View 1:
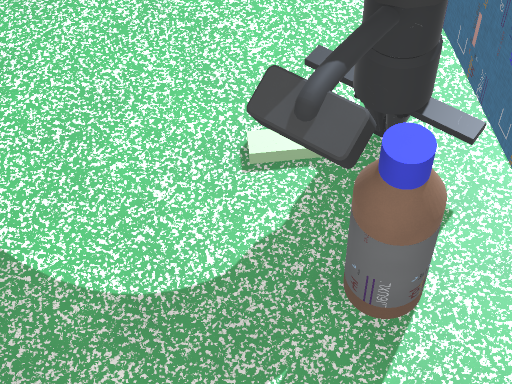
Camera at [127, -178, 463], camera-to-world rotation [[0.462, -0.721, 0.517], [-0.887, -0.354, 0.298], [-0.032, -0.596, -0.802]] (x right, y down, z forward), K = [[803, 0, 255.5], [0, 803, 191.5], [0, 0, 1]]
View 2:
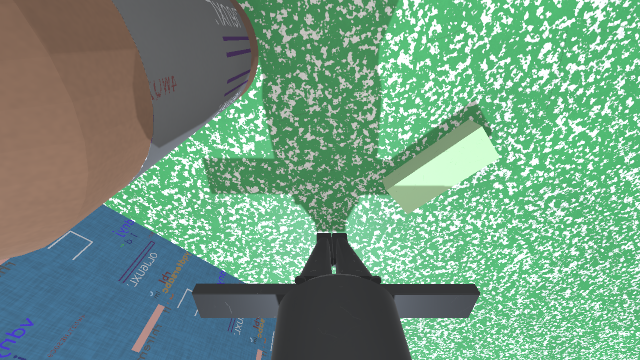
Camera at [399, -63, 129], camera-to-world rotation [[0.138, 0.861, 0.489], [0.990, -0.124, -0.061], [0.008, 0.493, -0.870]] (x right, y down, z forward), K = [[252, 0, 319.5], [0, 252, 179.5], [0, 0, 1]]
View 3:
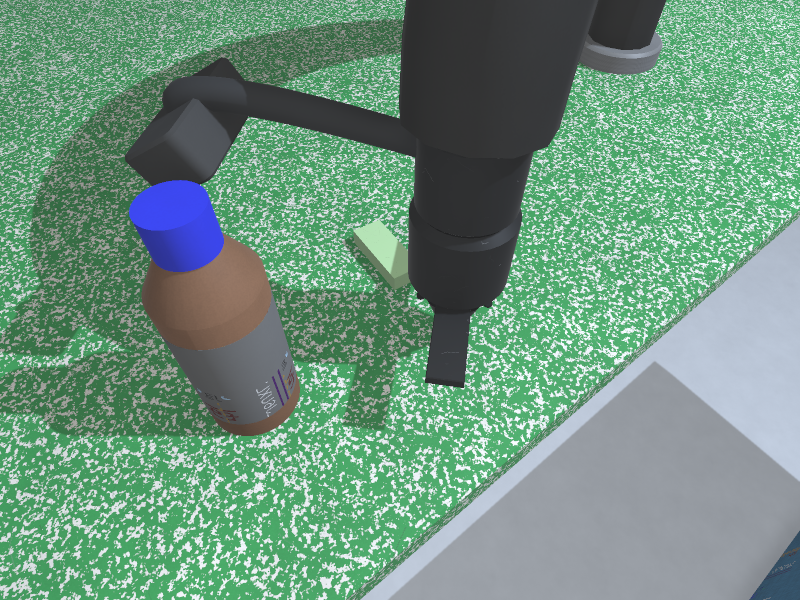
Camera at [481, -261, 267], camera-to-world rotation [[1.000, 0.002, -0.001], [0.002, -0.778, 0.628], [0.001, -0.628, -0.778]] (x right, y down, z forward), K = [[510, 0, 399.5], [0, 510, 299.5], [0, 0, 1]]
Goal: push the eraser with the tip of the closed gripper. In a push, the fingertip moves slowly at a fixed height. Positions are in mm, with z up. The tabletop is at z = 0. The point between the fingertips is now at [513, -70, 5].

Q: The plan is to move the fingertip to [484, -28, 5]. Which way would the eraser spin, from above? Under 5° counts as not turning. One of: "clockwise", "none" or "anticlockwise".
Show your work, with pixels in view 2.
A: The push goes from [331, 237] to [398, 193].
In view 2, it goes mostly right.
The center of mass is at [436, 169].
The push's line passes through the center of mass.
Pushing right, through the center of mass, slides it with almost no turn.
Answer: none
